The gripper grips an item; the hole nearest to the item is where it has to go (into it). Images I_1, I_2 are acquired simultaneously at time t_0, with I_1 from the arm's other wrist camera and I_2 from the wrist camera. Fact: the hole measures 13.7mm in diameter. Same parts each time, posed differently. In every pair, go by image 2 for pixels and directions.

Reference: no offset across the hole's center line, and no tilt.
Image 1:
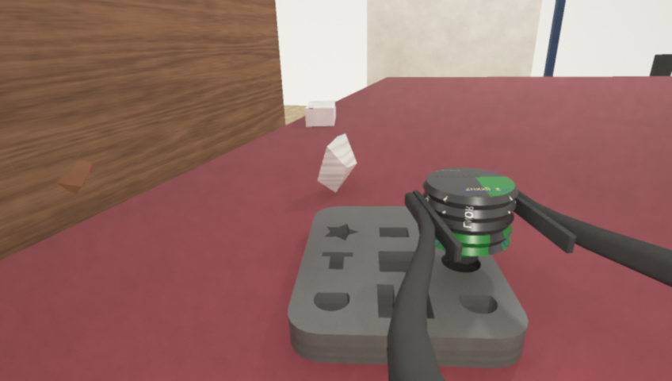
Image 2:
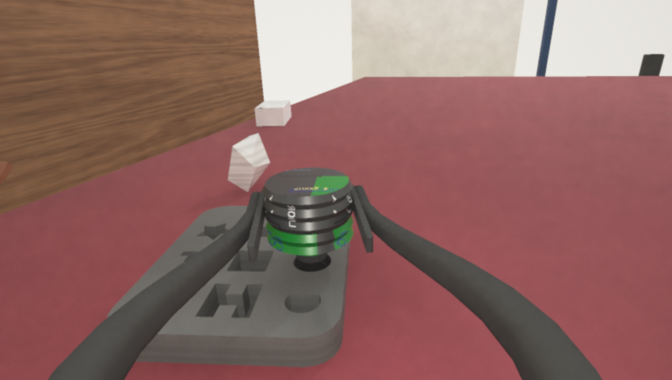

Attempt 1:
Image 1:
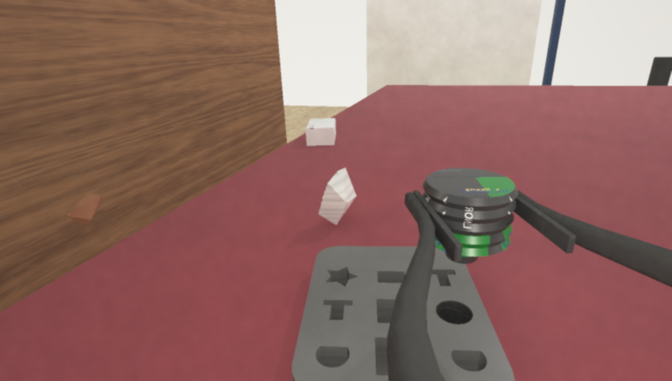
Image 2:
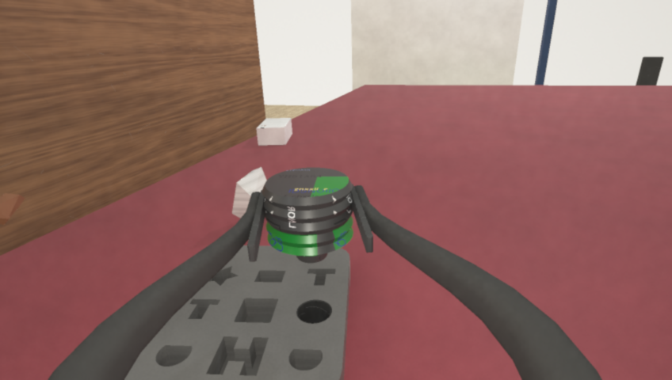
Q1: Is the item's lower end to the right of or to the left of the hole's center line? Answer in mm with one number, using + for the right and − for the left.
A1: 0.6

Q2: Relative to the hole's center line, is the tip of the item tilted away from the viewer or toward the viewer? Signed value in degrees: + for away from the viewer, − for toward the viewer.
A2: 0.4
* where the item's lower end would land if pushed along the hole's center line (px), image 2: (315, 311)
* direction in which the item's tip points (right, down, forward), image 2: [0.03, 0.93, 0.38]
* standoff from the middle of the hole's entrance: 26.4 mm
